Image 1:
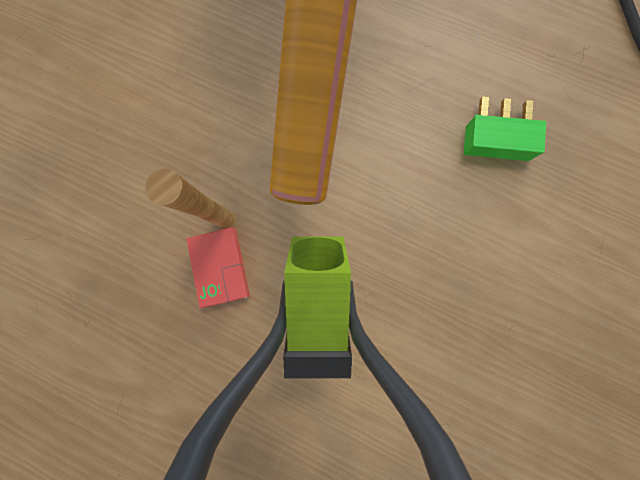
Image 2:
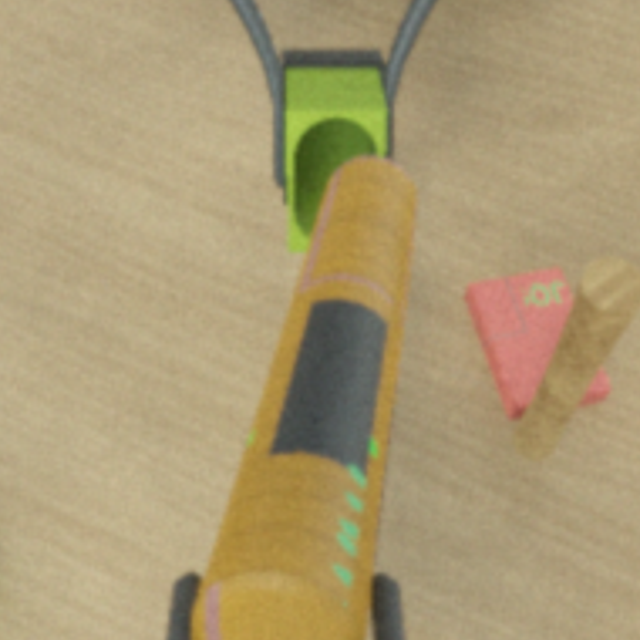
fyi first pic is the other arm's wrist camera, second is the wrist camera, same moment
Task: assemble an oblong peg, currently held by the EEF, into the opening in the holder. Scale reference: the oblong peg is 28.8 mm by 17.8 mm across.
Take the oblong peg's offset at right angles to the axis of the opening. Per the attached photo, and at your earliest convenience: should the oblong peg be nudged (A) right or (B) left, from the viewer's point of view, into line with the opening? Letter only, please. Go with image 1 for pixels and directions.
A
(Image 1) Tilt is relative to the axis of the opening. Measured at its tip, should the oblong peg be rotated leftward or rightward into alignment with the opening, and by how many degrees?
Rightward, 8.1°
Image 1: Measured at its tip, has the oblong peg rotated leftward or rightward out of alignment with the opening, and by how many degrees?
Leftward, 8.1°
